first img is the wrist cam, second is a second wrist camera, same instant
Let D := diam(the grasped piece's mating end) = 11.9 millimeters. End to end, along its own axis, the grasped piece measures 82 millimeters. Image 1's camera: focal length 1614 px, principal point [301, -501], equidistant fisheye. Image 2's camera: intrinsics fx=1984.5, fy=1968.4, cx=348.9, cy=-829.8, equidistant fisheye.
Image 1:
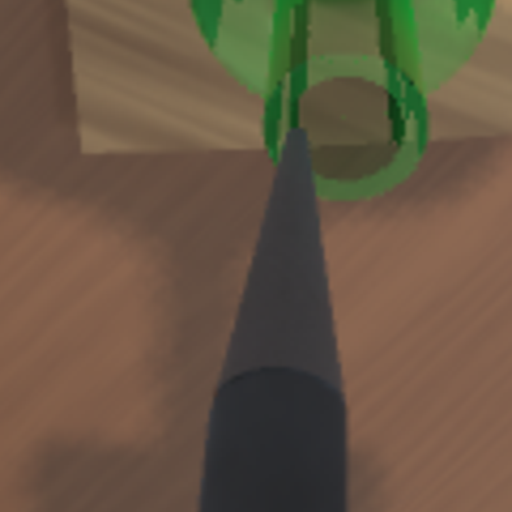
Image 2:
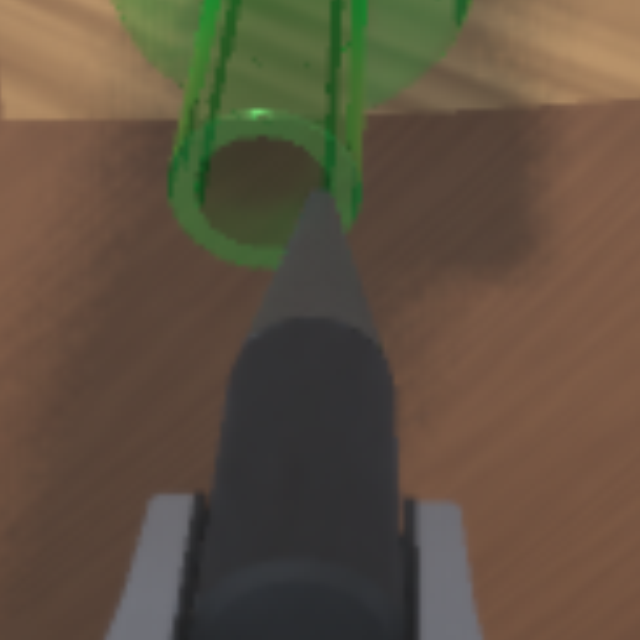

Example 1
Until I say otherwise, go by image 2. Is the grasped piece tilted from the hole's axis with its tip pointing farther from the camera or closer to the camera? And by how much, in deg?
farther, 12°

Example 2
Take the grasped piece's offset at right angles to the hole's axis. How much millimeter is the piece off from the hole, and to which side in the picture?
5.4 mm to the right

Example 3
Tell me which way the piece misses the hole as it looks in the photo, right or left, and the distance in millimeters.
Right, 5.4 millimeters
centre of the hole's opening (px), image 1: [346, 129]
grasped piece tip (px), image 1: [296, 135]
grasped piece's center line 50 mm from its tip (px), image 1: [275, 464]
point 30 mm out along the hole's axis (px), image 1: [348, 255]
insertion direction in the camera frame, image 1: [0.02, -0.03, 1.00]
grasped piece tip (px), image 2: [320, 200]
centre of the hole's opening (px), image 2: [263, 193]
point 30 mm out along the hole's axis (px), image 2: [243, 371]
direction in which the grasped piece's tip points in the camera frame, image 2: [0.00, 0.18, 0.98]
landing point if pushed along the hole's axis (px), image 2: [321, 192]
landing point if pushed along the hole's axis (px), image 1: [296, 130]
